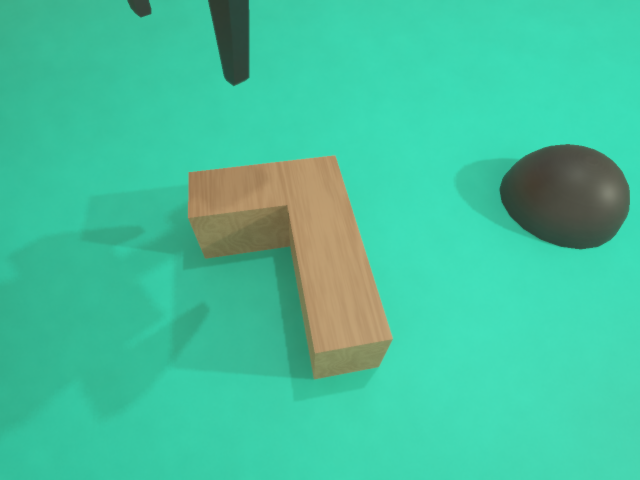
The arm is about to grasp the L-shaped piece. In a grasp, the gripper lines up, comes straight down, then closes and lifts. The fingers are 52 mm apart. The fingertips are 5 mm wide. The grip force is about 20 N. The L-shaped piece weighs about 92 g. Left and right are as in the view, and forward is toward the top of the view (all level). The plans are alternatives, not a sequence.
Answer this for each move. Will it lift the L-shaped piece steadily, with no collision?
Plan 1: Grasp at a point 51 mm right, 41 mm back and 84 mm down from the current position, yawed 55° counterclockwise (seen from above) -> Yes.
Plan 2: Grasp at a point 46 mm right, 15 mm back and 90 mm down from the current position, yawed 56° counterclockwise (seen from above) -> Yes.
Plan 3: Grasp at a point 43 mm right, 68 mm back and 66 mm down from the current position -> No.
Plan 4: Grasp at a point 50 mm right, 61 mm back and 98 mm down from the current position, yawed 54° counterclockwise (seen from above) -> Yes.
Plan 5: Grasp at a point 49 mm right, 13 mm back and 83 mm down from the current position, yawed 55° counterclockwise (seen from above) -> Yes.
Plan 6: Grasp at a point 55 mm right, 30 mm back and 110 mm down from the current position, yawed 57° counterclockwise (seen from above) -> No.
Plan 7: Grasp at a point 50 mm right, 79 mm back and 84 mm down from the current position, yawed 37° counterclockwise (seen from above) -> No.
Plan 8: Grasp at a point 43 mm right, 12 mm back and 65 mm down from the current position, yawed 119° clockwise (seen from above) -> No.
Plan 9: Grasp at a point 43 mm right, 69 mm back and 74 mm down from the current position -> No.
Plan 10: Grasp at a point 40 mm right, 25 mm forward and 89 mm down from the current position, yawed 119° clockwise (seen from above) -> No.
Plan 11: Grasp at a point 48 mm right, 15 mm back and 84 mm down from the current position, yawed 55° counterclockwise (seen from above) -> Yes.
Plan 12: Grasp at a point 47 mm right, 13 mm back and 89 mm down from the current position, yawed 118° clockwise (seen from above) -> Yes.
